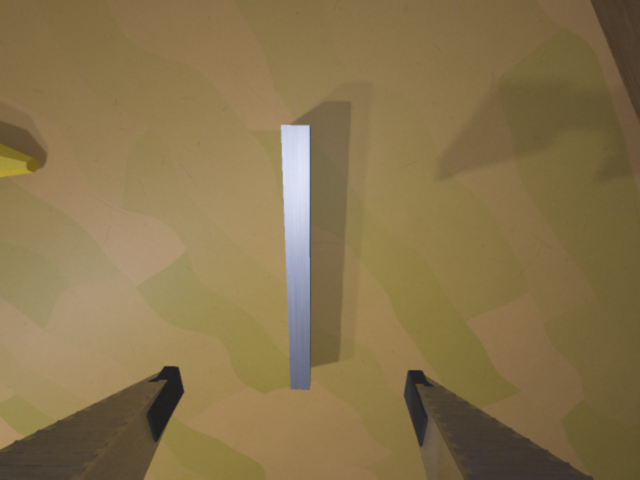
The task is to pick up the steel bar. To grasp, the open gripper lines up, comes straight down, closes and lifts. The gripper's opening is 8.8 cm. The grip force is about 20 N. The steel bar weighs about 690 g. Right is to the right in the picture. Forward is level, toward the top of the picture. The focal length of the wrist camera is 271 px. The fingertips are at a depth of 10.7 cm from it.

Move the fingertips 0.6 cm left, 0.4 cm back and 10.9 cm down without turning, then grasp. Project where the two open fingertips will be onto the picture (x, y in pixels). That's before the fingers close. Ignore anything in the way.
[243, 266] and [356, 268]

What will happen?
It's held firmly, and lifts cleanly.
